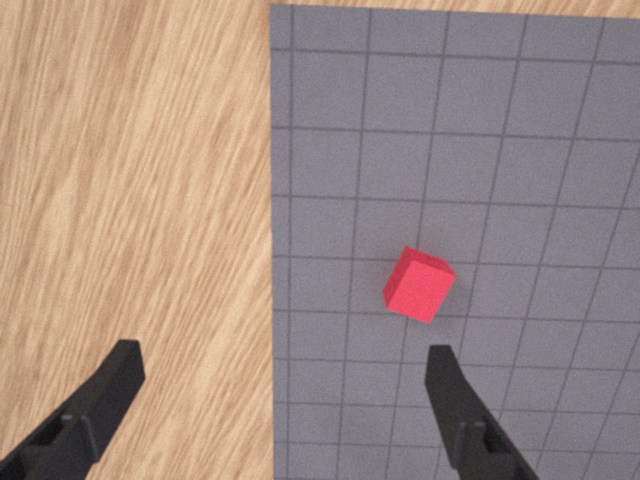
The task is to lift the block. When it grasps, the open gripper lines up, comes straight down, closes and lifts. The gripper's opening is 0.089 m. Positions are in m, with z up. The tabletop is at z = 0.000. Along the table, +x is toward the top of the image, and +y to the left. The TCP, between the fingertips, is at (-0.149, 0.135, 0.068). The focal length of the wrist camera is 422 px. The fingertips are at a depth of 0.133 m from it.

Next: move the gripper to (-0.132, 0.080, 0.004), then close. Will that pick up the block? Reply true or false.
false

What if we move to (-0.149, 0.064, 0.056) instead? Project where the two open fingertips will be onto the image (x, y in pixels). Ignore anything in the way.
(365, 337) and (626, 341)
